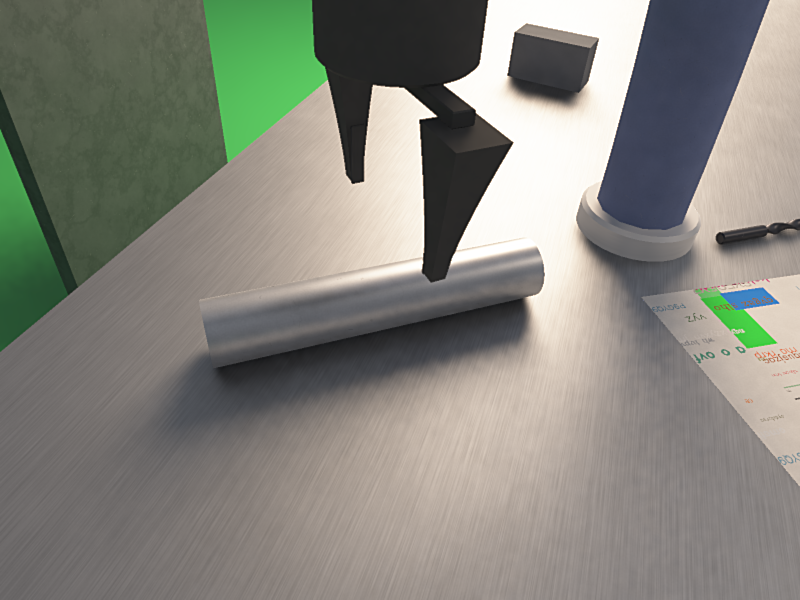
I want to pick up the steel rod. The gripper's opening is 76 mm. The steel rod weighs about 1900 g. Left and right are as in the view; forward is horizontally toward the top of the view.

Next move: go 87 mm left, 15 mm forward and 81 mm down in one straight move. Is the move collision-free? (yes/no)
yes
